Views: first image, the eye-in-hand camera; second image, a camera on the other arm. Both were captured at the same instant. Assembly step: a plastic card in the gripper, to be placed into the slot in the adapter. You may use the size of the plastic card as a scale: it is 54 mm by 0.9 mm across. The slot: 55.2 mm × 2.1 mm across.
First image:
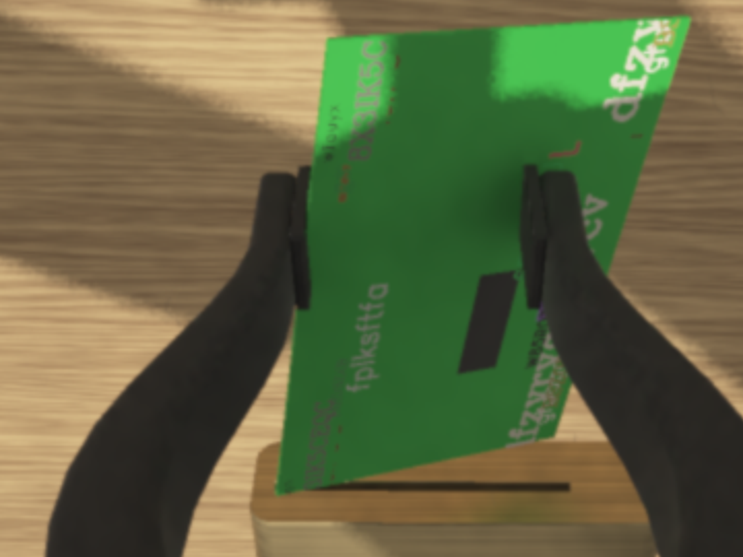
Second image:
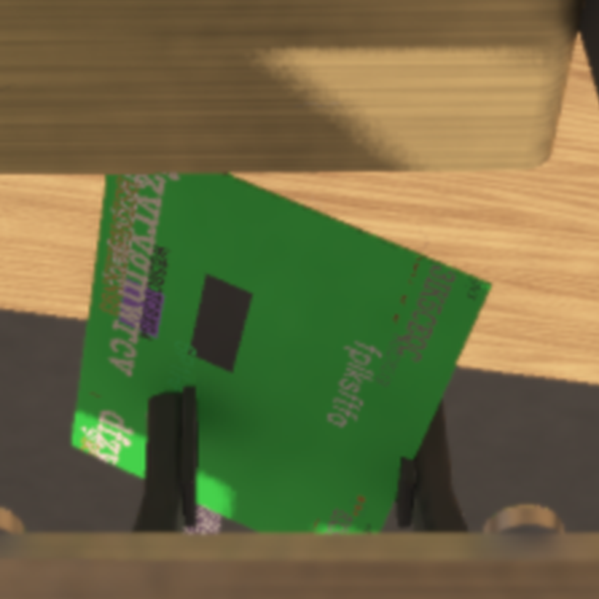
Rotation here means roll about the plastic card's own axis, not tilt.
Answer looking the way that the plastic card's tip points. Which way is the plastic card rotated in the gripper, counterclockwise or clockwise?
Counterclockwise
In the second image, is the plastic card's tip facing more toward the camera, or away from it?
Toward
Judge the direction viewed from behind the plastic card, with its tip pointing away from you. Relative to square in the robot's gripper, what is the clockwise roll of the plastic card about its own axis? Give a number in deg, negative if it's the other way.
-22.5
